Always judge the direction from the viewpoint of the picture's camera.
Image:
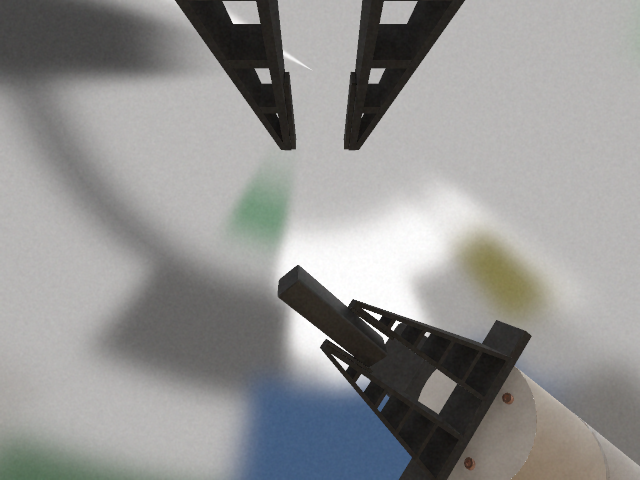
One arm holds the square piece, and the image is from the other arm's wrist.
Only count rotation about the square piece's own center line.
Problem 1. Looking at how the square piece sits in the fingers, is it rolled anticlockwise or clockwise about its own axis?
clockwise

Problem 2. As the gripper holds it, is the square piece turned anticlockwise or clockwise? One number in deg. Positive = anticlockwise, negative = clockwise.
-28
